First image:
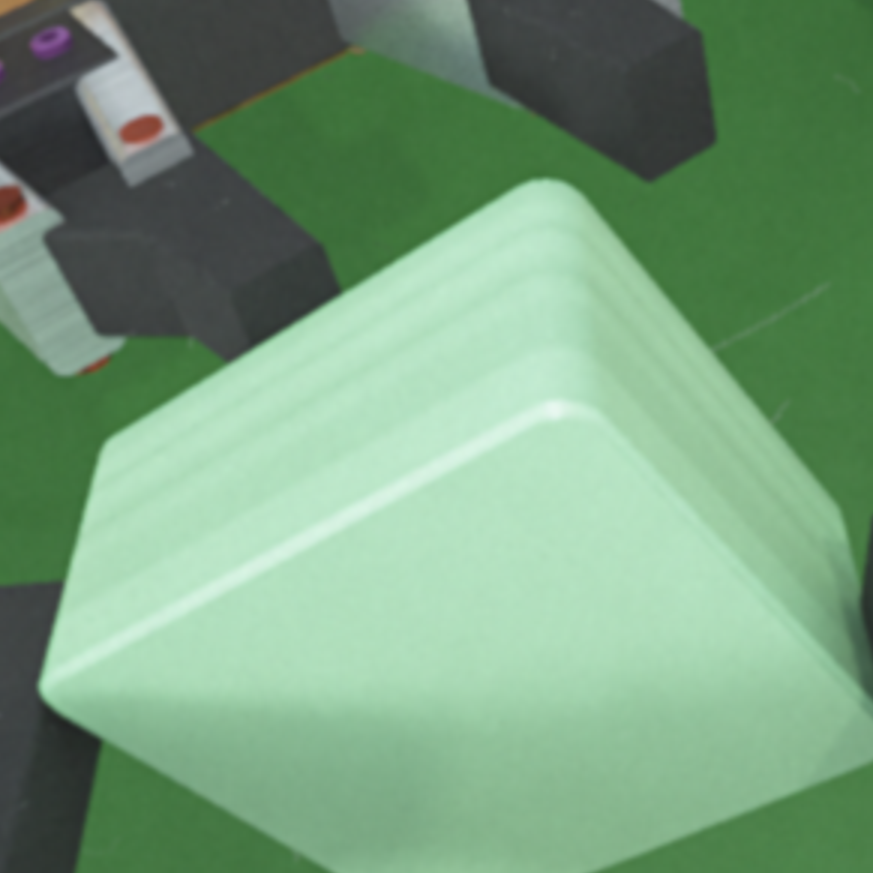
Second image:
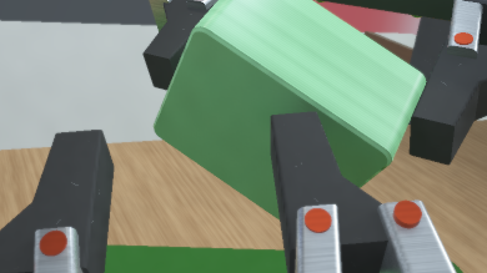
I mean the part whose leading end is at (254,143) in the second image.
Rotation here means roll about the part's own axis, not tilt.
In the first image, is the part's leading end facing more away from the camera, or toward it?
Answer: Away
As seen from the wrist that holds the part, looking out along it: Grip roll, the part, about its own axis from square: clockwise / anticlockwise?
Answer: Anticlockwise
